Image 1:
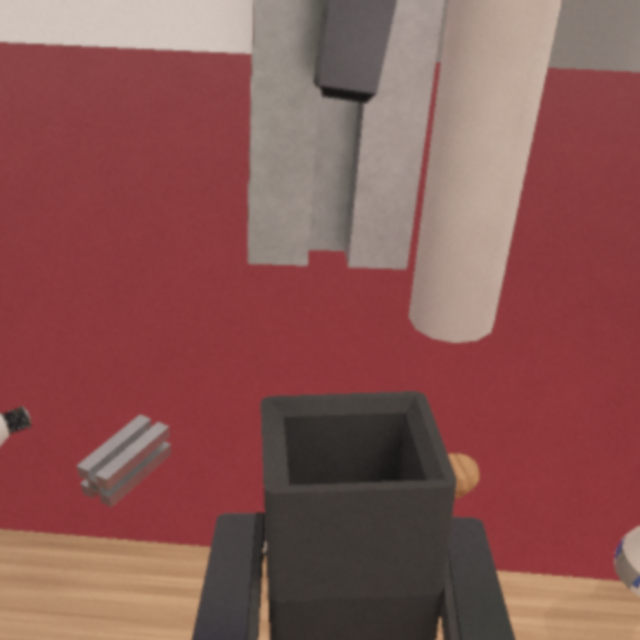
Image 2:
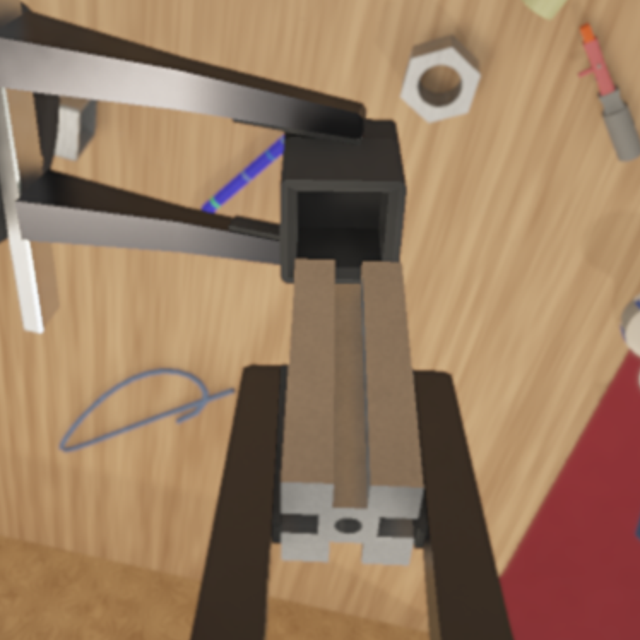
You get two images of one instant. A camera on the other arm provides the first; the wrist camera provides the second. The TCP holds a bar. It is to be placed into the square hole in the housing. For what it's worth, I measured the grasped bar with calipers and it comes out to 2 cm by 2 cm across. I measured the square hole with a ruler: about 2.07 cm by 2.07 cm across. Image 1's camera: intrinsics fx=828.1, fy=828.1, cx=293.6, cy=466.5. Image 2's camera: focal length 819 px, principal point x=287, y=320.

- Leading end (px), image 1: x=321, y=238
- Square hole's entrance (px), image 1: x=351, y=437
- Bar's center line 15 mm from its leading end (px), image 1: x=330, y=121
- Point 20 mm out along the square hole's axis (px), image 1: x=355, y=319
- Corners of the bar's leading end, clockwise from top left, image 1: x=247, y=211, x=384, y=217, x=406, y=269, x=248, y=263
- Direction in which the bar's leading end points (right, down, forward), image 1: [-0.06, 0.82, 0.57]
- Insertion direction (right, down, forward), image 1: [0.01, 0.82, 0.57]
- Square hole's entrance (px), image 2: x=341, y=235
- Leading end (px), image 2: x=346, y=301
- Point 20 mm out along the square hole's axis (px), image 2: x=342, y=286
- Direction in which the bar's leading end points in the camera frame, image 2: [0.05, -0.67, 0.74]
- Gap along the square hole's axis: 32 mm
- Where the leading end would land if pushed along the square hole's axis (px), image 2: x=343, y=216
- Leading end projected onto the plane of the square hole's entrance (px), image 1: x=319, y=437

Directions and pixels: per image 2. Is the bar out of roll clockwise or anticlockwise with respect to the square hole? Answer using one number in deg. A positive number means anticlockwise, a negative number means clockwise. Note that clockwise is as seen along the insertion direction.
-0.3

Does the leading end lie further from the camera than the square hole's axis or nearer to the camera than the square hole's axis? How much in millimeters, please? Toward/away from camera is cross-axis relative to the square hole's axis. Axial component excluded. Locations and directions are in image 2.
Nearer, 5 mm

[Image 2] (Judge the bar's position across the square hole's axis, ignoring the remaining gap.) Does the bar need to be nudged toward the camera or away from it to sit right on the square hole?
Away from it

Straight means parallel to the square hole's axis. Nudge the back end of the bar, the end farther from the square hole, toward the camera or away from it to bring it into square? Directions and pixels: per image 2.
Toward the camera

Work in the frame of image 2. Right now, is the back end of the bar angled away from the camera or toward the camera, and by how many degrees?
Away from the camera, 3.6 degrees
